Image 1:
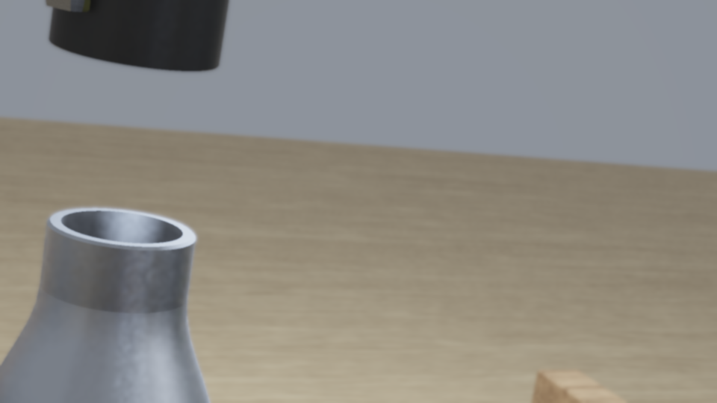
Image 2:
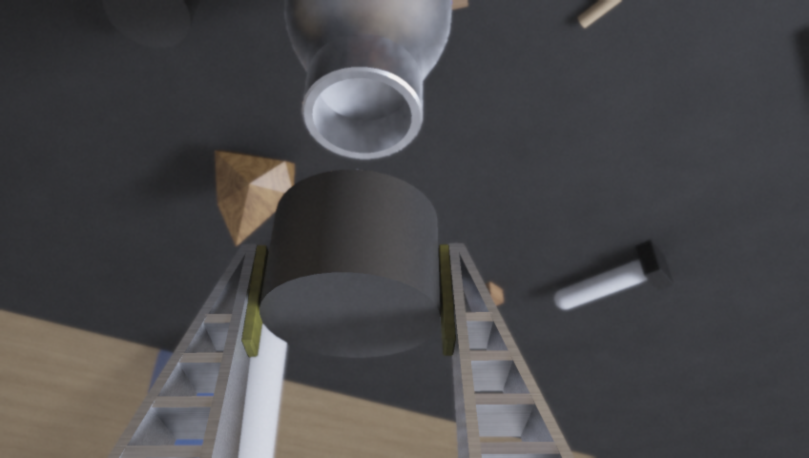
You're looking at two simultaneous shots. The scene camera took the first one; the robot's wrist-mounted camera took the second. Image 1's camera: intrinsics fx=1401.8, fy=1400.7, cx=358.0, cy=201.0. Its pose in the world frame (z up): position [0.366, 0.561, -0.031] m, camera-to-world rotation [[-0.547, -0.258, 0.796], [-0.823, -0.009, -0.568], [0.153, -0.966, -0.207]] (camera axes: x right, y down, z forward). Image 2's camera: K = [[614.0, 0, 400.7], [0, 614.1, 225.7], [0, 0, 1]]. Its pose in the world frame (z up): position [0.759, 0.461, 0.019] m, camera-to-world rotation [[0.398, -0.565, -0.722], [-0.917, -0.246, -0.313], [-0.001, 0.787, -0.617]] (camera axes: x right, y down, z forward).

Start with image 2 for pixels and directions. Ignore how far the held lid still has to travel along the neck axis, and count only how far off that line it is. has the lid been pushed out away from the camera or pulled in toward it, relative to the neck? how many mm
pulled in toward the camera, 3 mm

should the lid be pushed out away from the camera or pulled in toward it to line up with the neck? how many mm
pushed out away from the camera, 3 mm

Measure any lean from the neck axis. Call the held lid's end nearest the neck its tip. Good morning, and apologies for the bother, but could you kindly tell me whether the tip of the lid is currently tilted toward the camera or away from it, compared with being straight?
Toward

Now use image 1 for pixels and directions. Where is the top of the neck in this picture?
(122, 226)

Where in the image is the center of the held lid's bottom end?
(134, 52)

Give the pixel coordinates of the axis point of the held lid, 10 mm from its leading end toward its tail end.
(140, 8)

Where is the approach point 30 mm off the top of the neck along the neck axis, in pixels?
(138, 97)

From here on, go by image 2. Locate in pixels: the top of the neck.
(362, 118)

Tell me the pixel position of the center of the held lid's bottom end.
(356, 222)

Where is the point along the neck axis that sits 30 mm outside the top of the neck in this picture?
(357, 199)

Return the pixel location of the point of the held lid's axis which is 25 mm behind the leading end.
(350, 316)

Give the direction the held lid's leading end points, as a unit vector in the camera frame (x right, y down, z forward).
[0.01, -0.81, 0.59]

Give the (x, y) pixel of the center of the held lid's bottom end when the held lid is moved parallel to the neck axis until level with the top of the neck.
(363, 109)

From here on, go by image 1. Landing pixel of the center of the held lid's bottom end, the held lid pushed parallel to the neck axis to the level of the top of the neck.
(114, 223)

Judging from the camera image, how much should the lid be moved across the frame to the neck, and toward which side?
2 mm toward the right

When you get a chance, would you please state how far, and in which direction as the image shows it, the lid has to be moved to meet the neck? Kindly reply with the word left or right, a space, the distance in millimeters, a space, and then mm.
right 2 mm
